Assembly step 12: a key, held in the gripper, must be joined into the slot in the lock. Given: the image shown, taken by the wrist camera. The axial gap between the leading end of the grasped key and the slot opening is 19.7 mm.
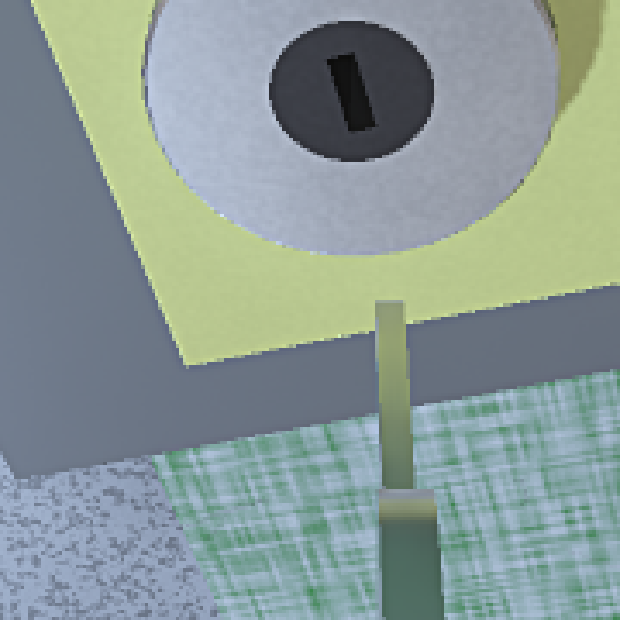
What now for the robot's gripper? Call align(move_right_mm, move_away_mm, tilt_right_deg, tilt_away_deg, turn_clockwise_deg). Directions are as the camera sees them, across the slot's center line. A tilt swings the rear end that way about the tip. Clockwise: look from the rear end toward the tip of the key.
align(-2.9, -5.1, -2, -1, -14)
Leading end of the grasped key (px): (388,311)
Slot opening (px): (351,93)
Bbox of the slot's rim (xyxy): [325, 52, 377, 132]
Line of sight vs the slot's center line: 32 deg
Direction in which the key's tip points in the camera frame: [-0.03, -0.62, 0.78]
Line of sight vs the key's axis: 40 deg
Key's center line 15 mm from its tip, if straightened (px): (388,465)
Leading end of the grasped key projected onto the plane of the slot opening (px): (389,150)
